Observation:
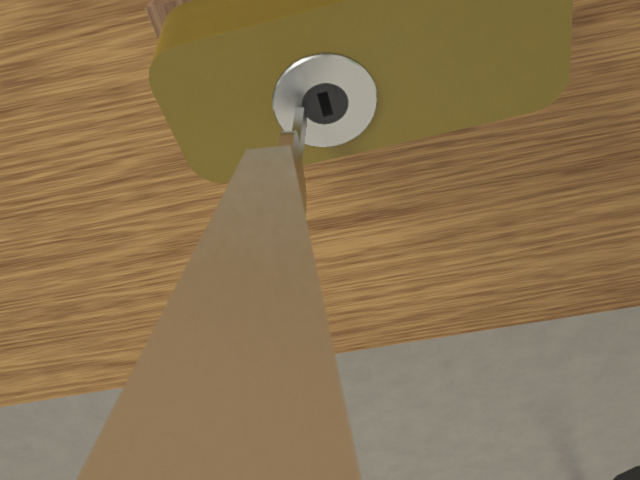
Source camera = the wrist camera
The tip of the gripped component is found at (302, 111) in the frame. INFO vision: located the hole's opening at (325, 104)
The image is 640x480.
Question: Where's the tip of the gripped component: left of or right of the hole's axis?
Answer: left

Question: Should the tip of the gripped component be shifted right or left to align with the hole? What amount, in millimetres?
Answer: right, 6.7 mm

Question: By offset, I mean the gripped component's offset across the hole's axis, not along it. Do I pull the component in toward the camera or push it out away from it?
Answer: Pull it in toward the camera, 1.0 mm.

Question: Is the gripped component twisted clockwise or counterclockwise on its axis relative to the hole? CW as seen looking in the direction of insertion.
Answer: clockwise

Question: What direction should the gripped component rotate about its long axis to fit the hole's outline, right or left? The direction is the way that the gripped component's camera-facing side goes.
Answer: left

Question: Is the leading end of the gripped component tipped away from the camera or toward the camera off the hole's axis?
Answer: toward

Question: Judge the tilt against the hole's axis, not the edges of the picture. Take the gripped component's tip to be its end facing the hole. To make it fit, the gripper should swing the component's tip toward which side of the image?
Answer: Left

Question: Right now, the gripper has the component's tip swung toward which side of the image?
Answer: Right

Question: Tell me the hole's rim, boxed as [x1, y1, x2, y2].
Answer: [316, 91, 333, 116]

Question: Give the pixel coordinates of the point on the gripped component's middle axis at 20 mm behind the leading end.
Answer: (296, 158)

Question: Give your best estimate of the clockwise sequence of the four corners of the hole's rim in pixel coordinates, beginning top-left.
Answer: (316, 93), (327, 91), (333, 114), (323, 116)

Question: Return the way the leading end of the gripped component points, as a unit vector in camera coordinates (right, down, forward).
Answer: [0.06, -0.75, 0.66]

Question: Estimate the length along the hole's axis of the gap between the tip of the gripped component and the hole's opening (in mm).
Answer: 1.4 mm

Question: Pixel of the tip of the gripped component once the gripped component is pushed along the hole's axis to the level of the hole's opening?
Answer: (302, 109)

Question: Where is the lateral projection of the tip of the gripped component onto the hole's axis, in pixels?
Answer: (325, 106)
